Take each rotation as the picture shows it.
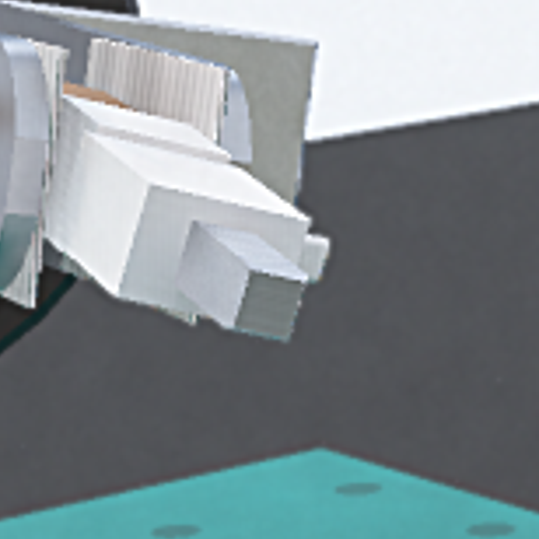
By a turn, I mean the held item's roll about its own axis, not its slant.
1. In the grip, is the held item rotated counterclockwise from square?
no
